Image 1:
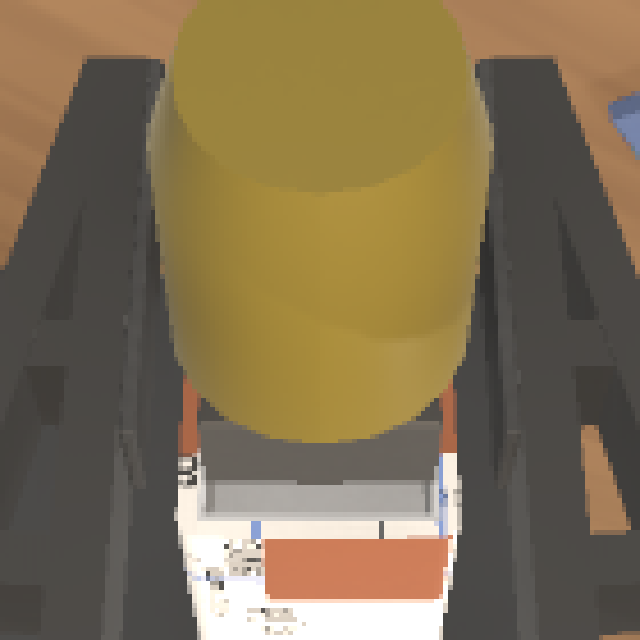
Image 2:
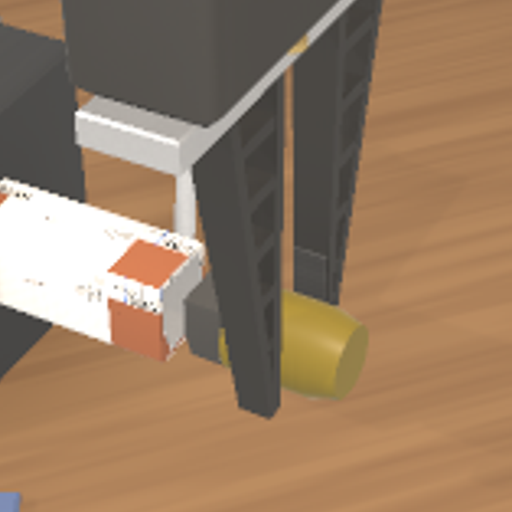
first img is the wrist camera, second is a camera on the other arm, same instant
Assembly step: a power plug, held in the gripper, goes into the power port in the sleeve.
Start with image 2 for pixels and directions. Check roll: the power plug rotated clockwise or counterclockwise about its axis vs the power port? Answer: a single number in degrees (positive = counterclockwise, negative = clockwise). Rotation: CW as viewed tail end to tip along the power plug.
0

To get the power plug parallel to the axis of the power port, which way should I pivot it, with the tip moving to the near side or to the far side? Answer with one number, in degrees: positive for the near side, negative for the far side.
0
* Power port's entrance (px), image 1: x=318, y=408
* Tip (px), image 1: x=319, y=377
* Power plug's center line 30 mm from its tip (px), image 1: x=319, y=90
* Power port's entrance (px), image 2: x=182, y=303
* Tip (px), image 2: x=201, y=310
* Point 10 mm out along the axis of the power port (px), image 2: x=227, y=318
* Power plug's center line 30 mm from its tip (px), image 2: x=342, y=359
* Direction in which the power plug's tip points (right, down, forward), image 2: [-0.85, -0.33, 0.41]
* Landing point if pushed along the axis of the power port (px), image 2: x=182, y=303
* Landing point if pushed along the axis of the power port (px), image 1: x=320, y=408
